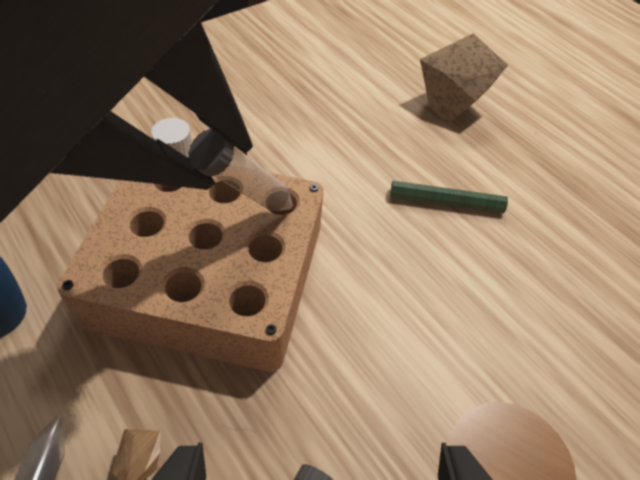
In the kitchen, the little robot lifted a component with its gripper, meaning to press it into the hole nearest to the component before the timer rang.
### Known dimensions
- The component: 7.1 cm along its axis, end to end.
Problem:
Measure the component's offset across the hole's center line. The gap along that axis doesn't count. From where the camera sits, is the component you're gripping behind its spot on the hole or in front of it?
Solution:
In front
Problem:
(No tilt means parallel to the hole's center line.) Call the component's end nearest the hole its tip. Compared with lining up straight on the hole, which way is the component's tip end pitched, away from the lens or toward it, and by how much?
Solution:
Away from the lens, 18°
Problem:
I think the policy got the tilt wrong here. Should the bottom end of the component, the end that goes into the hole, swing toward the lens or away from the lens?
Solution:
toward
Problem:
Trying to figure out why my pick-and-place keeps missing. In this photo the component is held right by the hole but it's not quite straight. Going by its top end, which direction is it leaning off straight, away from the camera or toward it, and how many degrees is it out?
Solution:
Toward the camera, 18°
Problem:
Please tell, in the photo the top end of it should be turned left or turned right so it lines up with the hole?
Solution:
right
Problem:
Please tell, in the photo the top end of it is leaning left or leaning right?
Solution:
left
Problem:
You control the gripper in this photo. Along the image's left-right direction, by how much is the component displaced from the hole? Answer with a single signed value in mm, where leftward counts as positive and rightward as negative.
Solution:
-4 mm
